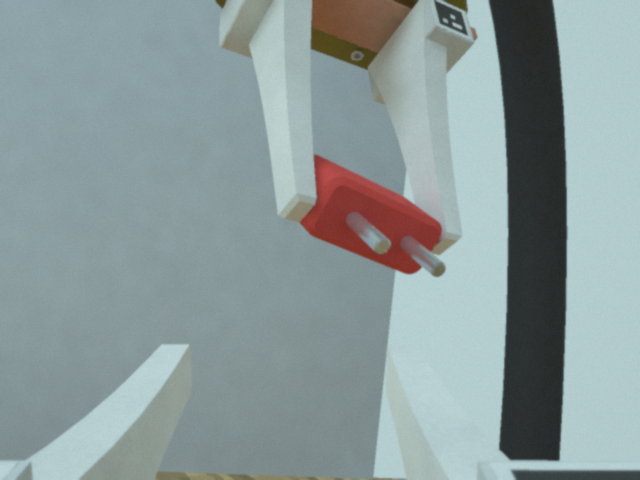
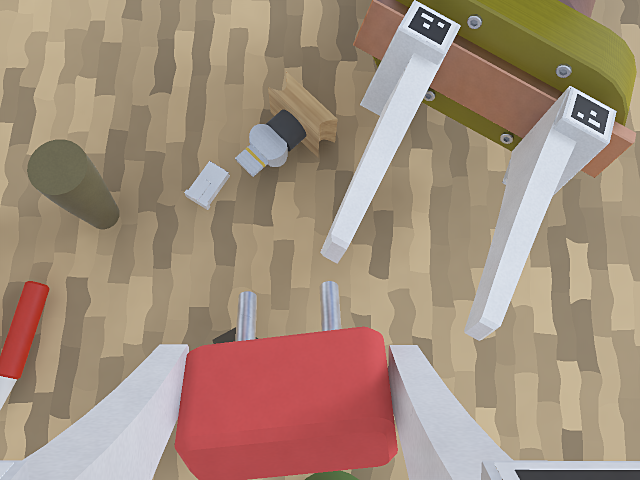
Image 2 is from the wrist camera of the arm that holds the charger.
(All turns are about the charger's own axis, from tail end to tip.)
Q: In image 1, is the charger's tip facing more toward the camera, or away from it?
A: Toward

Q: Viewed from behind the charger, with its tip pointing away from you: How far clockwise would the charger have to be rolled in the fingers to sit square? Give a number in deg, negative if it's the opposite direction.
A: 9
